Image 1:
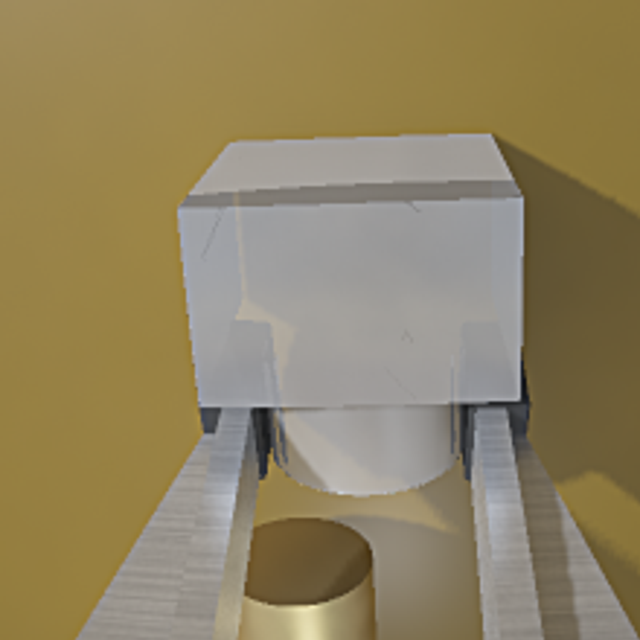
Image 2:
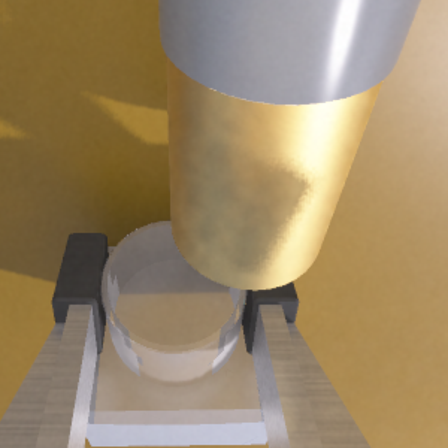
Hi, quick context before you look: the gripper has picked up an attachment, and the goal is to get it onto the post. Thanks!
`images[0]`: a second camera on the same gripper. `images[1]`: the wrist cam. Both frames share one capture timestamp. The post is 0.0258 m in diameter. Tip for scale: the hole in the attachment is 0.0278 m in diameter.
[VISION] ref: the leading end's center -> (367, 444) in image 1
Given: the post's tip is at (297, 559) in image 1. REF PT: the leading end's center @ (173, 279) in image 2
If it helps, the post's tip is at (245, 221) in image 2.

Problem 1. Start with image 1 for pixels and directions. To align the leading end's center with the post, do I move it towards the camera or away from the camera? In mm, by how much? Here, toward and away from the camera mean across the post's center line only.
towards, 1 mm
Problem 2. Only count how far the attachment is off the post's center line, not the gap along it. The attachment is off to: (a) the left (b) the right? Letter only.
b
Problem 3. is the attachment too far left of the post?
no
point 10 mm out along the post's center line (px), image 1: (293, 512)
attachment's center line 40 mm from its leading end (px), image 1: (356, 203)
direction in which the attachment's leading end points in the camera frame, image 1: [0.04, 0.96, 0.26]
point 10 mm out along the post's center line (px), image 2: (240, 253)
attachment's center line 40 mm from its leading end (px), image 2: (176, 354)
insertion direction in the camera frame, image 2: [-0.03, -0.71, -0.71]
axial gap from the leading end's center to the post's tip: 22 mm
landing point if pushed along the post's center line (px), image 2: (171, 215)
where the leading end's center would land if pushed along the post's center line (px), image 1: (372, 553)
